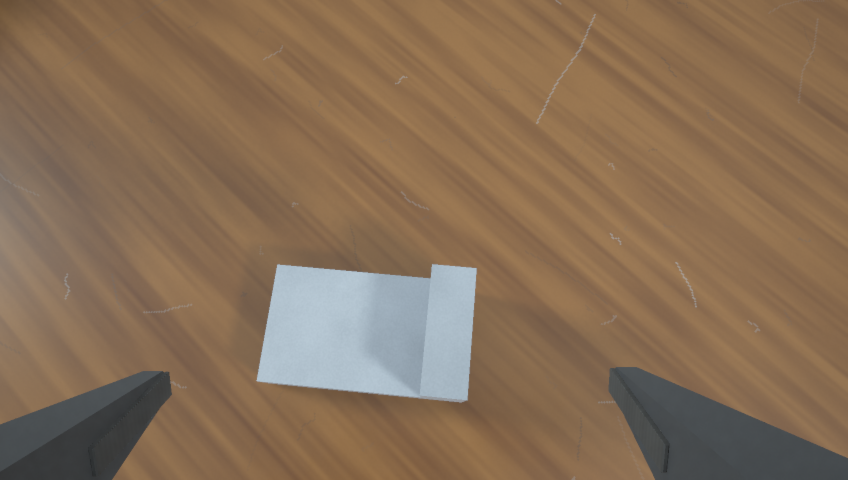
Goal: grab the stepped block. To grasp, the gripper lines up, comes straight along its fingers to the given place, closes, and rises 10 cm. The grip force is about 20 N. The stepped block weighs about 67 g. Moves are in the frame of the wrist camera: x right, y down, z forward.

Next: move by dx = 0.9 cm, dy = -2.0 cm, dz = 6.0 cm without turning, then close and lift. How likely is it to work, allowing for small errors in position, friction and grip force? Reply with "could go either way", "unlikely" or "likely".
could go either way

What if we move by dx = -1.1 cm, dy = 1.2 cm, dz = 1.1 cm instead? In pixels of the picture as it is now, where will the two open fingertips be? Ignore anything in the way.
(149, 418) and (554, 415)
